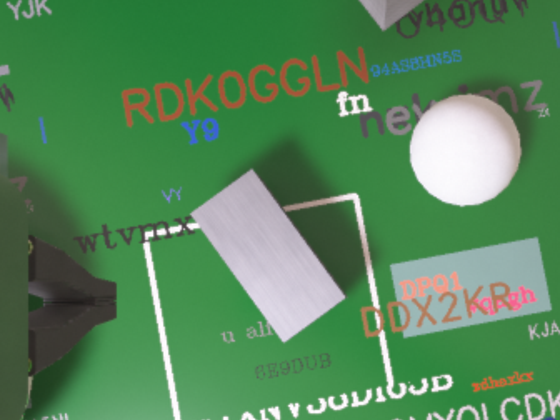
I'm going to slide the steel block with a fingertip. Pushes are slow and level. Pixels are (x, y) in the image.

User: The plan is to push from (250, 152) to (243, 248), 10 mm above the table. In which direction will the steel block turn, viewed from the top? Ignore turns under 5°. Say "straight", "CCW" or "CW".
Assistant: CCW
